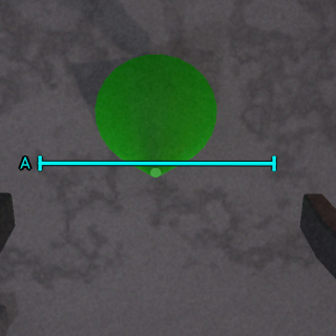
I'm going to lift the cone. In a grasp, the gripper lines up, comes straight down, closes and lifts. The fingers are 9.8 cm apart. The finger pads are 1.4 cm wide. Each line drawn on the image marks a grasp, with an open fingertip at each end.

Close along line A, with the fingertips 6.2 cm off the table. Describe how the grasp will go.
It's held firmly, and lifts cleanly.
